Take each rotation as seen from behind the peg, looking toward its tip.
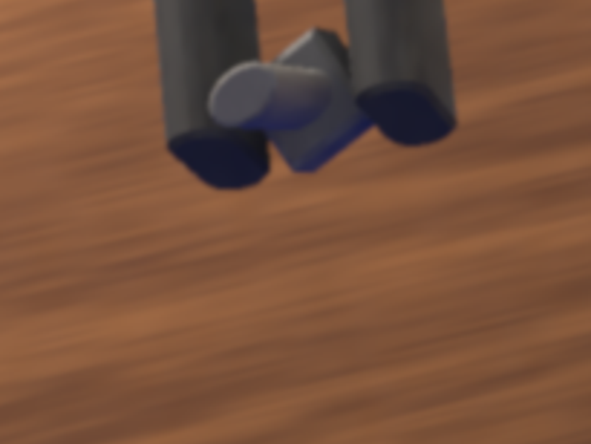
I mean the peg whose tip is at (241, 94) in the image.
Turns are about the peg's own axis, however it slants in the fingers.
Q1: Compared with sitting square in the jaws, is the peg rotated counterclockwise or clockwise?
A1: clockwise
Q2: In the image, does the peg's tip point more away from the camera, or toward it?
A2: toward
